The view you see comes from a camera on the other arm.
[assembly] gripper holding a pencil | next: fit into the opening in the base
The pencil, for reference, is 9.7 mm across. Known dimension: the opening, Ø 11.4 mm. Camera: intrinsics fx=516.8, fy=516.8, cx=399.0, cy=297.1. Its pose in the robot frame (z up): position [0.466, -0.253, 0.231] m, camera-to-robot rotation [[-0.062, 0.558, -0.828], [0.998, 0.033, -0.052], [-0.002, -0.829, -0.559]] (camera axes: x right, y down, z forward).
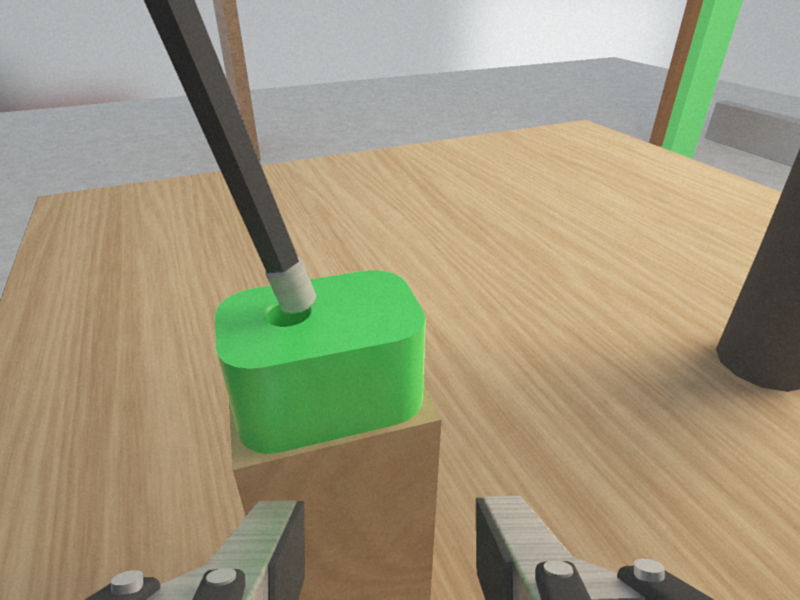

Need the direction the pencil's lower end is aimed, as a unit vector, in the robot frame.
[-0.03, 0.23, -0.97]
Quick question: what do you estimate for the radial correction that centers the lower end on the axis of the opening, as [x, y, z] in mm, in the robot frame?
[0.4, -3.4, 0.0]
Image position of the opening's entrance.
(287, 312)
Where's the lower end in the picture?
(299, 304)
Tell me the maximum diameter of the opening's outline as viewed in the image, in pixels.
43 px
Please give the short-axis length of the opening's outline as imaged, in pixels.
24 px
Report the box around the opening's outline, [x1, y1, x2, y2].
[266, 300, 309, 325]
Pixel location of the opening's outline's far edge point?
(286, 300)
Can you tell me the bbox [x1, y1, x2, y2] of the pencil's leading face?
[285, 295, 313, 313]
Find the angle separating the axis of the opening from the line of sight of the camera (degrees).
55°
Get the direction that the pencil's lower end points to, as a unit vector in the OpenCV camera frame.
[0.23, 0.80, 0.56]
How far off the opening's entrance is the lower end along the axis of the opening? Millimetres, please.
2 mm
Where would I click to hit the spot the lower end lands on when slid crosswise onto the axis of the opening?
(286, 304)
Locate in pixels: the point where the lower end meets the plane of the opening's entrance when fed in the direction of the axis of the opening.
(300, 311)
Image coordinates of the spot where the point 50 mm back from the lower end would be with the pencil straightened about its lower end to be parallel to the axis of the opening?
(273, 109)
